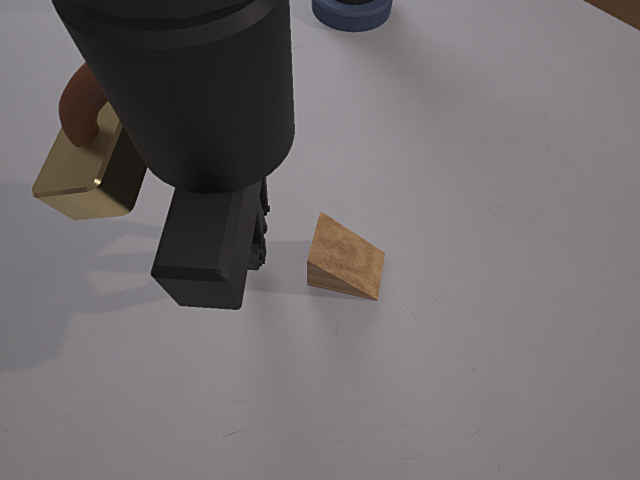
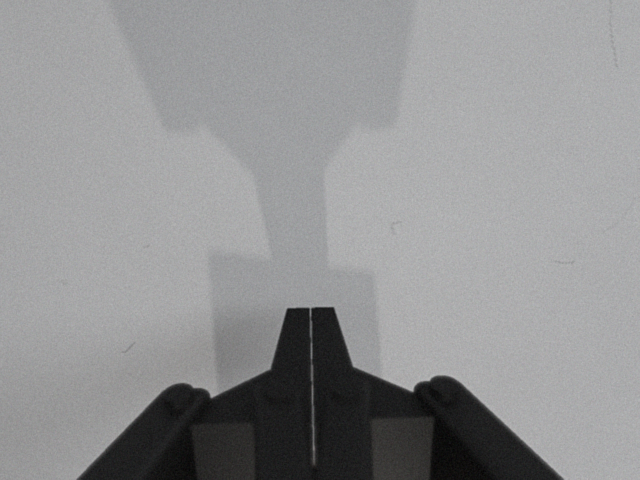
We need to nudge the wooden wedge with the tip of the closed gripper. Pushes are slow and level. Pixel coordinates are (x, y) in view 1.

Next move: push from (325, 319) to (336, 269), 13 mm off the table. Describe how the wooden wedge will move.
It slides along with almost no turn.
